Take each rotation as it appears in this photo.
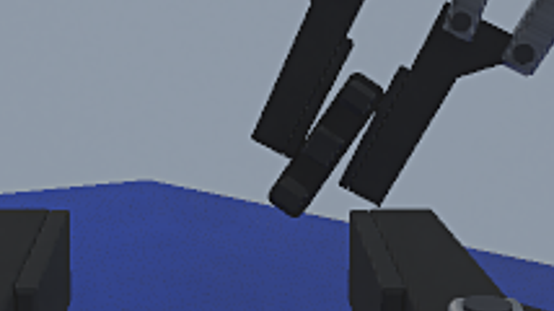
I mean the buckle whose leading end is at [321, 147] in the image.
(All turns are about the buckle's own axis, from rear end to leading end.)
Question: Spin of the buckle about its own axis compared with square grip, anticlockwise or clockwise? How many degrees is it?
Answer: Clockwise, 7°

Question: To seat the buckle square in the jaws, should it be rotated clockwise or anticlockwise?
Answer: Anticlockwise
